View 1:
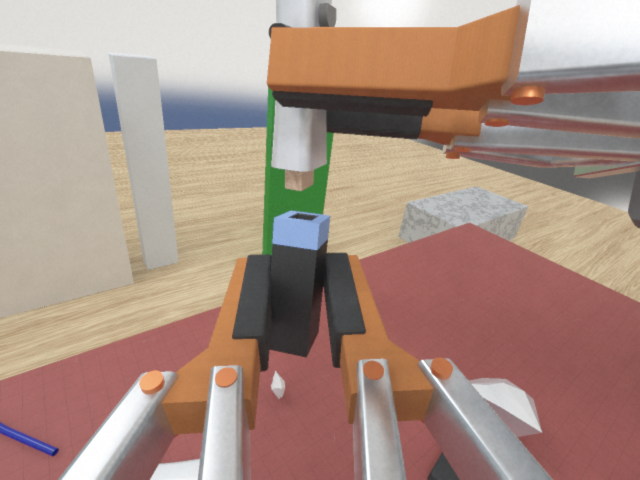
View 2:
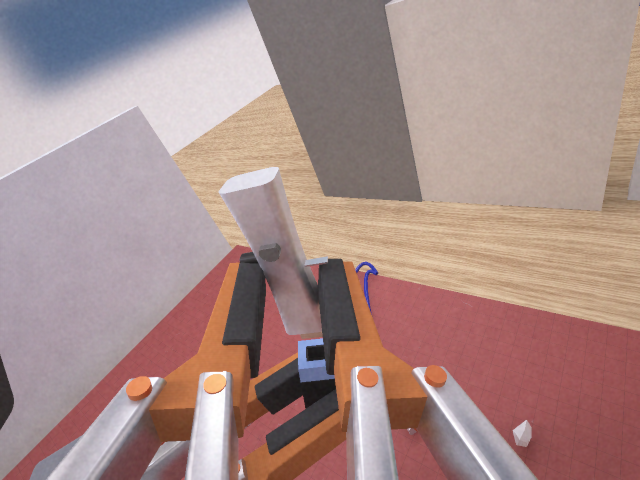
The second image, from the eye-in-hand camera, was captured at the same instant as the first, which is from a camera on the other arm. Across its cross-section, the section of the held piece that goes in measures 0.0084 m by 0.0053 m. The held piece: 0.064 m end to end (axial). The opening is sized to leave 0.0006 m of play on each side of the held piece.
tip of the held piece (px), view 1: [299, 186]
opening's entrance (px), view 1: [304, 216]
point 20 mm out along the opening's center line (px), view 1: [309, 149]
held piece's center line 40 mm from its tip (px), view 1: [303, 30]
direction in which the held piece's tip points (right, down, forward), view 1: [-0.05, 0.91, 0.41]
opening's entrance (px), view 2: [319, 352]
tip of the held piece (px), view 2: [313, 332]
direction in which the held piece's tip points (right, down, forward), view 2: [0.27, 0.81, 0.52]
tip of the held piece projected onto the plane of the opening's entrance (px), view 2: [315, 348]
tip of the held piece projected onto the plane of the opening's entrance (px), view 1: [297, 216]
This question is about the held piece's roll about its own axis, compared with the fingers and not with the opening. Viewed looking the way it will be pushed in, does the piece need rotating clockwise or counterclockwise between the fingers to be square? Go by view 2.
counterclockwise
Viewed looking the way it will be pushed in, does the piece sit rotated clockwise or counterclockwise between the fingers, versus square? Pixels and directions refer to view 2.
clockwise
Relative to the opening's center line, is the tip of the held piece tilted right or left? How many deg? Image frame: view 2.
right, 11.0°
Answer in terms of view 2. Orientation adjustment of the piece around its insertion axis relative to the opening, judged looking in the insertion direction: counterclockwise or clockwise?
counterclockwise
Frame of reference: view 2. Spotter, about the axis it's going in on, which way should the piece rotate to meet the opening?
Counterclockwise
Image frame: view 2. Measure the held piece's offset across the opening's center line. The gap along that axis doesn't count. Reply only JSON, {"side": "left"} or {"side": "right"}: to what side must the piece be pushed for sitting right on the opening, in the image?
{"side": "right"}
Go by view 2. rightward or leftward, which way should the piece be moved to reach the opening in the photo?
rightward
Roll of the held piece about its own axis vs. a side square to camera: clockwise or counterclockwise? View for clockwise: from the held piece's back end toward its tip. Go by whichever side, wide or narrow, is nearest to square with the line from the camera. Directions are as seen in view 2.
clockwise
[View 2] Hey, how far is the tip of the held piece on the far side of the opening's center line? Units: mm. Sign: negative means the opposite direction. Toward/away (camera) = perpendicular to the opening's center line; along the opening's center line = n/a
+1.9
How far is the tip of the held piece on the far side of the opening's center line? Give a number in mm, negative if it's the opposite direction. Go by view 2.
+1.9
